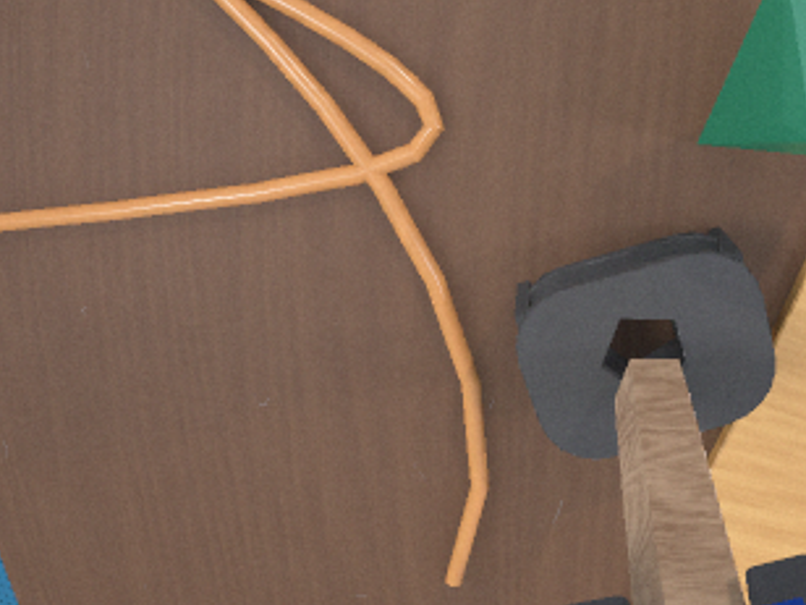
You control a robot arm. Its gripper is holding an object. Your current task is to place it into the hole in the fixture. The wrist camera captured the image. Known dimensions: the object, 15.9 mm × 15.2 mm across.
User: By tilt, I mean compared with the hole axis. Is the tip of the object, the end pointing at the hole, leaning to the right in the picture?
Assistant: Yes

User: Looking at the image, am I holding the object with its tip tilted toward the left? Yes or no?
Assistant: No

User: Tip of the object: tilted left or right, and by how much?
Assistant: Right by 3°

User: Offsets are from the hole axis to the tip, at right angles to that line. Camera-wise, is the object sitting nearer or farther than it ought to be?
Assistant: farther

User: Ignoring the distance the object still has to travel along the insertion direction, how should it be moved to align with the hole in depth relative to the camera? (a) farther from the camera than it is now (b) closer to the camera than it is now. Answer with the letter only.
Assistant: b
